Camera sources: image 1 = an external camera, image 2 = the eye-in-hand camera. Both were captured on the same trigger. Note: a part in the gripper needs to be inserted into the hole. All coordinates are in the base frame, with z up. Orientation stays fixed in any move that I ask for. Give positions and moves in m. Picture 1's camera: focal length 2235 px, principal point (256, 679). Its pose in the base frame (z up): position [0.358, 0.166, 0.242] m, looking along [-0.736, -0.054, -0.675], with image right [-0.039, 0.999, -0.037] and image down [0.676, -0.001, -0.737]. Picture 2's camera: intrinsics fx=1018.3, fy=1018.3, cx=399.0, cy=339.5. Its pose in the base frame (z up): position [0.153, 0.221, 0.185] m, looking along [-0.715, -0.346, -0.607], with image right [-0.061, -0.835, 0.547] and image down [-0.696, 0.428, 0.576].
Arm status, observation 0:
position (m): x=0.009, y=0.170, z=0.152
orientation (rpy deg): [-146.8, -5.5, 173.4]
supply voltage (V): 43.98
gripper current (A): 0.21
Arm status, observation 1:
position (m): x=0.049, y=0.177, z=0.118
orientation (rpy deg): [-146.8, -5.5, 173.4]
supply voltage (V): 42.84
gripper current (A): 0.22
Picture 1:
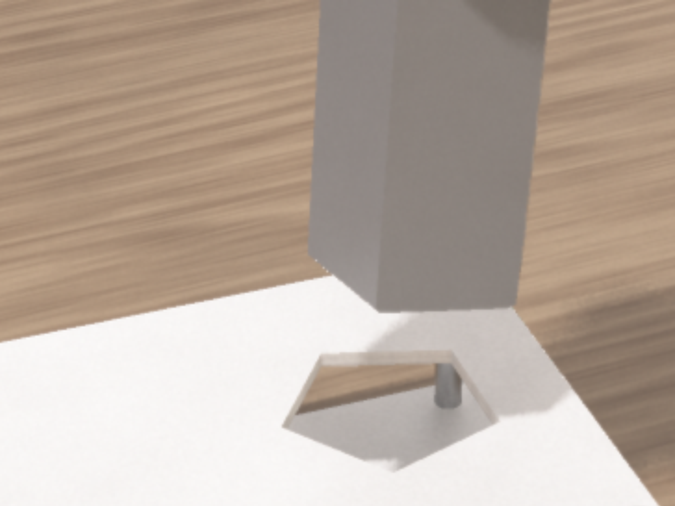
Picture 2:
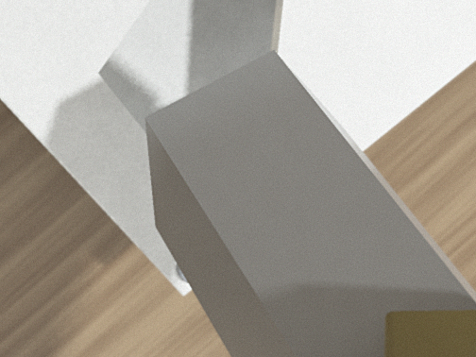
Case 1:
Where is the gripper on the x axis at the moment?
0.049 m
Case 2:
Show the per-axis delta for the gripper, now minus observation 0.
x=0.040, y=0.007, z=-0.034
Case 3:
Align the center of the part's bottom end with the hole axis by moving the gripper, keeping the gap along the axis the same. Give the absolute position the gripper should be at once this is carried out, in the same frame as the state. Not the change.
x=0.051, y=0.172, z=0.118
